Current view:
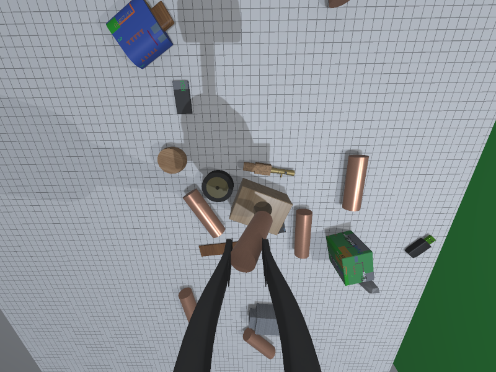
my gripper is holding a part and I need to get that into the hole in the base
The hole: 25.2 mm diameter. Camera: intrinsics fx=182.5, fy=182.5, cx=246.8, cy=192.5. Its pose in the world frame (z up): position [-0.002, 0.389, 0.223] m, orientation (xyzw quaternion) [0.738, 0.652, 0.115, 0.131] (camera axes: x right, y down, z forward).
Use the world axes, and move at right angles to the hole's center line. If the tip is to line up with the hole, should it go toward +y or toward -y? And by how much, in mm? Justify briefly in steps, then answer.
Move to the right ≈ 1.6 mm, along [-0.06, 1.00, 0.00]
Move further from the camera ≈ -1.9 mm, along [1.00, 0.06, 0.00]
y: 1.6 × 1.0 + -1.9 × 0.06 = 1.5 mm
Final answer: 1.5 mm +y
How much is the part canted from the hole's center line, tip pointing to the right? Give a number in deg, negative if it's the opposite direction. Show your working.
Tip at x=262, y=219
50 mm back along its center line: x=251, y=243
If it were straight, that would be at x=267, y=245
The difference has a component of 15.5 px to the left
At about 1.04 px/mm, that's 15.5 / 1.04 = 14.9 mm
Its back end leans asin(14.9 / 50) = 17° that way, so its tip points to the right
Final answer: 17
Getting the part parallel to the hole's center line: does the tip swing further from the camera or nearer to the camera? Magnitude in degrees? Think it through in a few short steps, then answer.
Tip at x=262, y=219
50 mm back along its center line: x=251, y=243
If it were straight, that would be at x=267, y=245
The difference has a component of 2.9 px nearer to the camera
At about 0.88 px/mm, that's 2.9 / 0.88 = 3.3 mm
Its back end leans asin(3.3 / 50) = 4° that way, so its tip points further from the camera
Final answer: 4 degrees nearer
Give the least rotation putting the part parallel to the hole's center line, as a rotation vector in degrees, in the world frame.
[-18, 3, 0]
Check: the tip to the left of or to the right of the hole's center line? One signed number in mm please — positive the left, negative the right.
1.6
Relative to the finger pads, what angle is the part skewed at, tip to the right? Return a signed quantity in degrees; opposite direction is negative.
18
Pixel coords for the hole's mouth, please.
x=262, y=210
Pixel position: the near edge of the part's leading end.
x=261, y=210
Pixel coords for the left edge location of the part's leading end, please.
x=253, y=220
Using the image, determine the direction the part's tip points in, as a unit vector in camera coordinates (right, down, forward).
[0.30, -0.32, 0.90]
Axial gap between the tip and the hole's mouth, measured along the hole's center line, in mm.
Hard to tell from this far: probably 7 to 32 mm. A closer look would help.
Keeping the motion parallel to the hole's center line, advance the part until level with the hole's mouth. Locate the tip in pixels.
x=261, y=211
